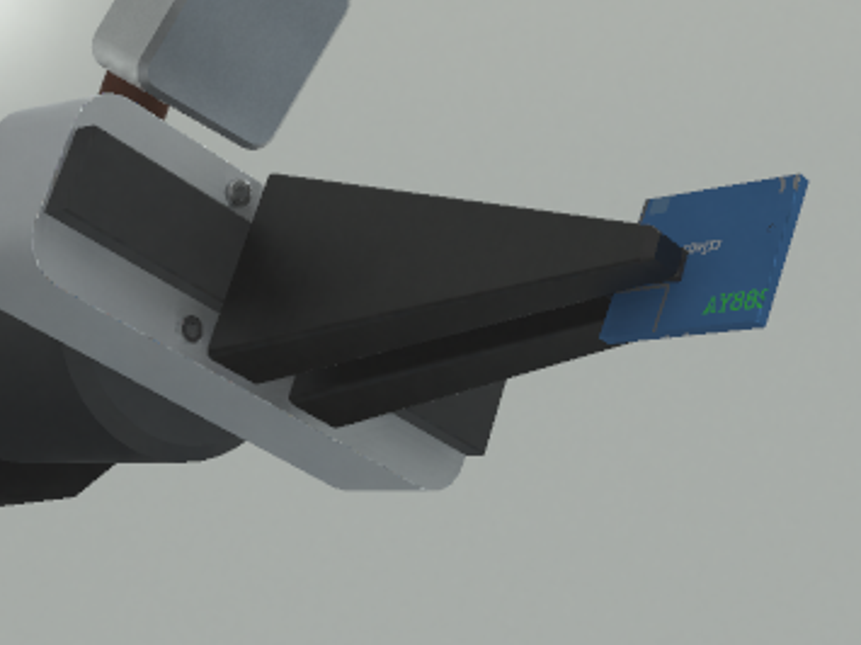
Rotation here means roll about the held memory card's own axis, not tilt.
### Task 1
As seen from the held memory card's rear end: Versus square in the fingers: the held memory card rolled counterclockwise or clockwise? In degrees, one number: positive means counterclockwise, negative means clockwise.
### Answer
4
